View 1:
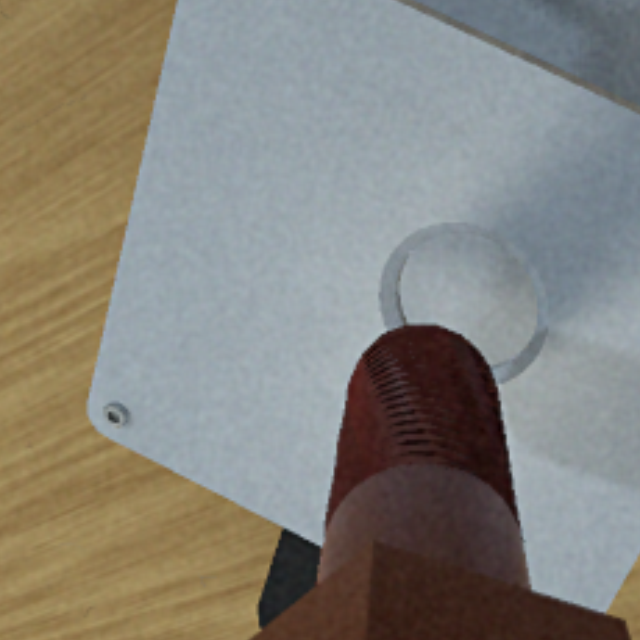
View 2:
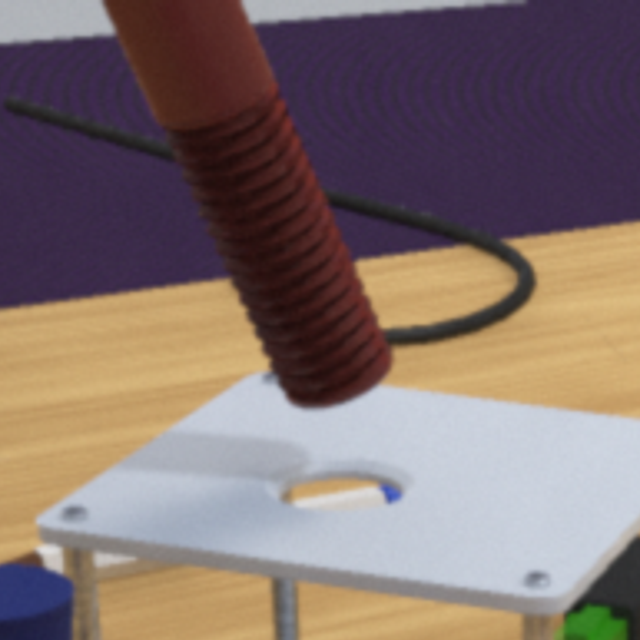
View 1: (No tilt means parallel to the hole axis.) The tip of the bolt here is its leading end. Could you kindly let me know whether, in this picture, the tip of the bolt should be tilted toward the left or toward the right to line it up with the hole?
The tip should be tilted toward the right.

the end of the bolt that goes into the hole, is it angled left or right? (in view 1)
left

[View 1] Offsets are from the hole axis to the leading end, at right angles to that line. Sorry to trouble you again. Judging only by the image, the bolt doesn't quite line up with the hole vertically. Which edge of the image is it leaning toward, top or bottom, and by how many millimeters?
Bottom, 5 mm

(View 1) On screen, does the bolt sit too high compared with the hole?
No

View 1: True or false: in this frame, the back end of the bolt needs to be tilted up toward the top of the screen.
False

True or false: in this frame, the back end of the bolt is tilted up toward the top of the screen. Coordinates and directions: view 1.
True
